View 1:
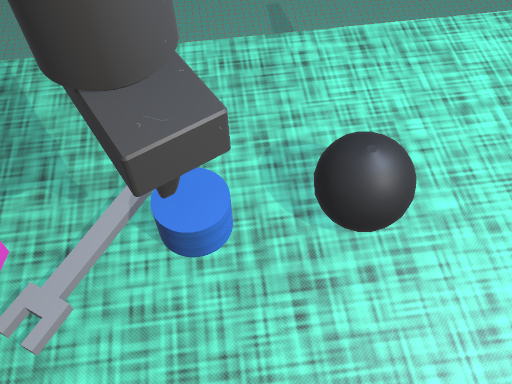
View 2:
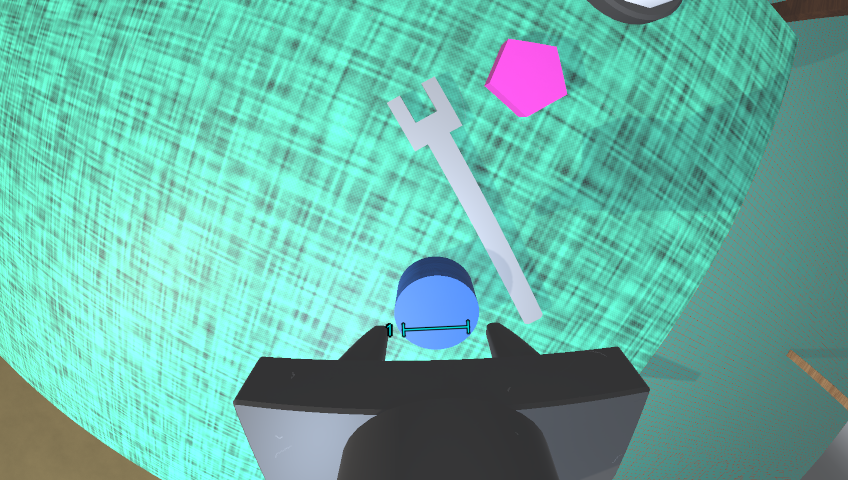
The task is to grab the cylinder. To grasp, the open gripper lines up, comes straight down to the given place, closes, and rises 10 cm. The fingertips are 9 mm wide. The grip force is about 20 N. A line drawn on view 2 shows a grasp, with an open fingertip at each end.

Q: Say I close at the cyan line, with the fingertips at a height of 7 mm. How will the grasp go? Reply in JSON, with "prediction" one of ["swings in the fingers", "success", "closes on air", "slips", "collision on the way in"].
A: {"prediction": "slips"}

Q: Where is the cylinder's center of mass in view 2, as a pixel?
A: (436, 302)
